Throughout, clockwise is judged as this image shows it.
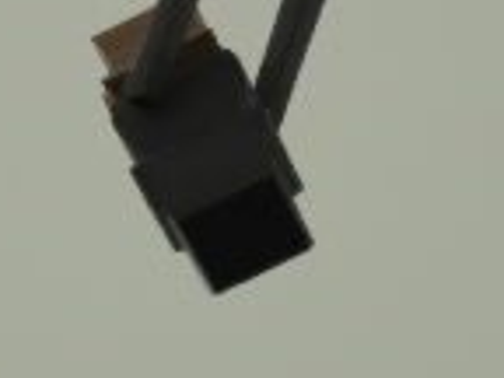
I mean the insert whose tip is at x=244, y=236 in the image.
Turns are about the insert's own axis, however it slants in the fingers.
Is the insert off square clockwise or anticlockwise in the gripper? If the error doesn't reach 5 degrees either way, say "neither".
Clockwise
